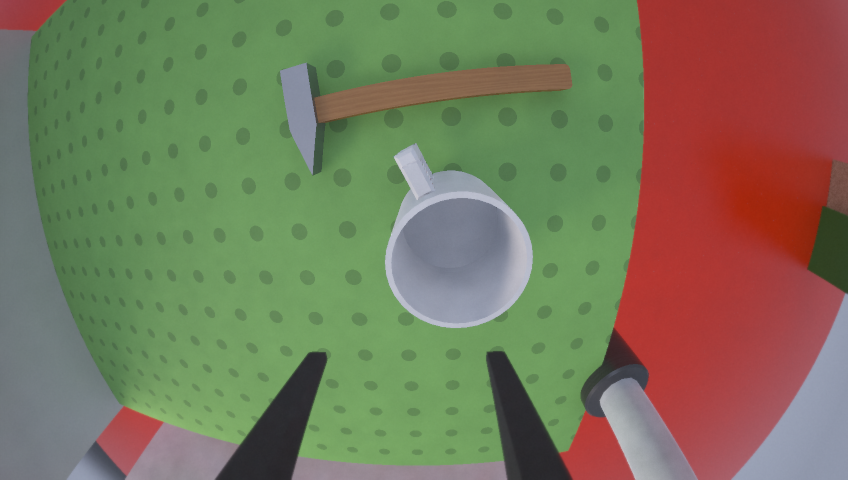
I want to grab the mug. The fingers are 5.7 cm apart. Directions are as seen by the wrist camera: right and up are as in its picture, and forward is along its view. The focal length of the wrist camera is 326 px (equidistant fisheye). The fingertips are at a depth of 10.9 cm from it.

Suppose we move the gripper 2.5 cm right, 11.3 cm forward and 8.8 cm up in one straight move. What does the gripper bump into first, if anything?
The mug

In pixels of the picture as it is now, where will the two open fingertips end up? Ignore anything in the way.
(409, 172) and (490, 171)

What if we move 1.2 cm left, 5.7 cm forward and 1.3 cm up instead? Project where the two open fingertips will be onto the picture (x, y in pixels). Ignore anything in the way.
(335, 294) and (443, 293)

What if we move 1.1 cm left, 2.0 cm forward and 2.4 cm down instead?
(319, 388) and (448, 392)

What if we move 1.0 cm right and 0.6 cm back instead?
(351, 362) and (518, 359)
